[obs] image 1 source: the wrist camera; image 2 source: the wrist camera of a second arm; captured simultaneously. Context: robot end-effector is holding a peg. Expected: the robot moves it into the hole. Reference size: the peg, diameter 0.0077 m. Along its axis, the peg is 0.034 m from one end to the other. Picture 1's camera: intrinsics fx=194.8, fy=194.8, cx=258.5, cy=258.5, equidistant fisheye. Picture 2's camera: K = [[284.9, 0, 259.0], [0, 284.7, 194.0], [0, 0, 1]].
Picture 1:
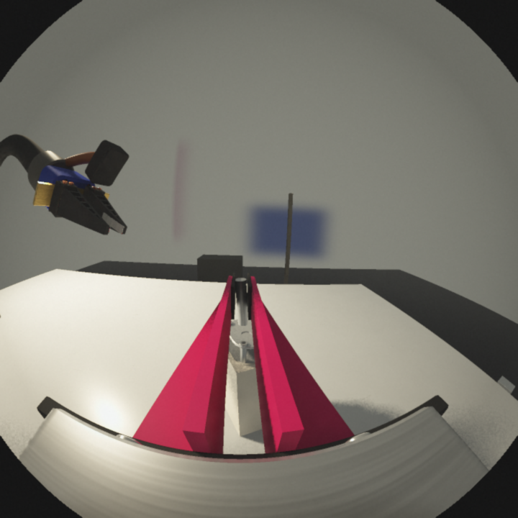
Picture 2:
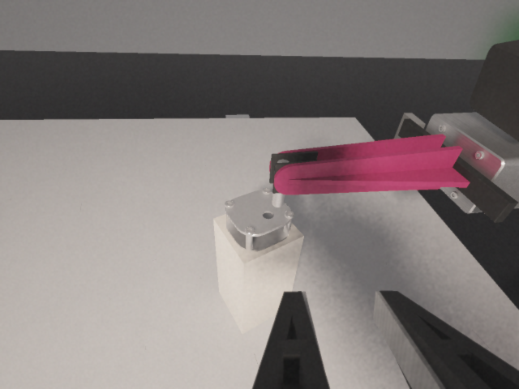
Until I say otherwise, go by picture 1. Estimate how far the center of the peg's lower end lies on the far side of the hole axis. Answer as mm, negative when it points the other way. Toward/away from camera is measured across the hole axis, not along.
-5.2
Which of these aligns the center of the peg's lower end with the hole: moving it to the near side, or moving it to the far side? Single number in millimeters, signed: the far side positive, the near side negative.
+5.2
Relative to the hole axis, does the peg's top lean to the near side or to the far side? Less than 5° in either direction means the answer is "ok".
ok
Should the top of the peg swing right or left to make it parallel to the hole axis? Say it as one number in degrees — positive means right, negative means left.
+4
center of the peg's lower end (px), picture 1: (243, 323)
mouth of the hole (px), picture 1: (246, 333)
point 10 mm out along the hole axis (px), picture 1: (246, 322)
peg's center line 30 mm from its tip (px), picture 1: (240, 285)
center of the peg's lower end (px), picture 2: (277, 203)
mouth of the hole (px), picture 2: (268, 214)
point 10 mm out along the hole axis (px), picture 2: (269, 204)
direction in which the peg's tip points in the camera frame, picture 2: [-0.06, 0.72, 0.69]
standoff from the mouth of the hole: 12.6 mm
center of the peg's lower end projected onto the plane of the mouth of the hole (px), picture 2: (276, 216)
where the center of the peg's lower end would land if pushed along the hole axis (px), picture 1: (243, 337)
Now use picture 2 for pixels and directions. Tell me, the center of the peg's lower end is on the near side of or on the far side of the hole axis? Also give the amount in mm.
near side, 0.9 mm
